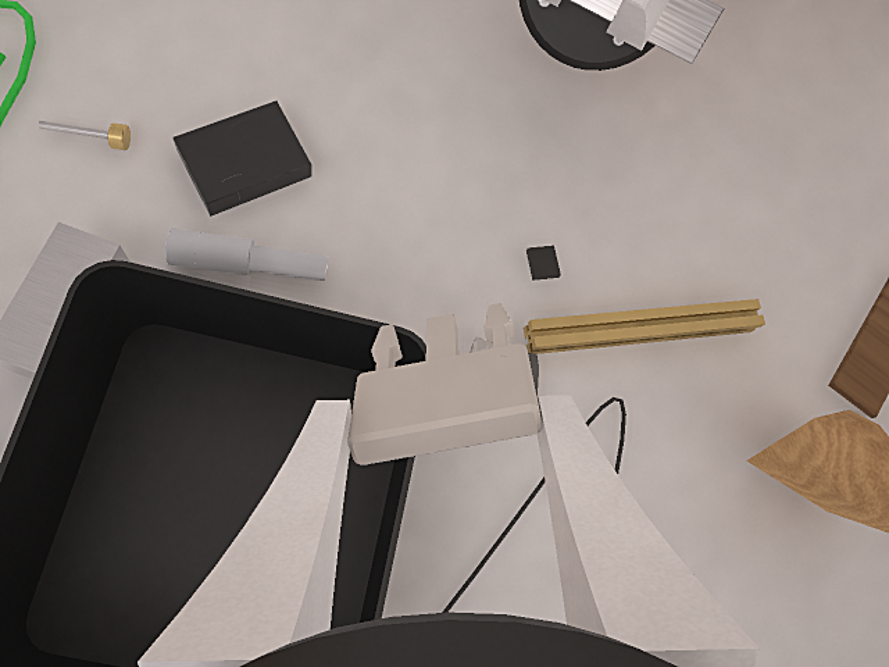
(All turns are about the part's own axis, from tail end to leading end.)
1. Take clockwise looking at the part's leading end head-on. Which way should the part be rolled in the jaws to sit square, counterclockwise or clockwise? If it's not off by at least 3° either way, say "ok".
Counterclockwise
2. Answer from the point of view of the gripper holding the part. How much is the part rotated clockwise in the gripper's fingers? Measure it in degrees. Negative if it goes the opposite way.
-11
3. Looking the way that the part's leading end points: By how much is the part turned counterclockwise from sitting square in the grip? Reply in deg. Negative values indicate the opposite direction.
11
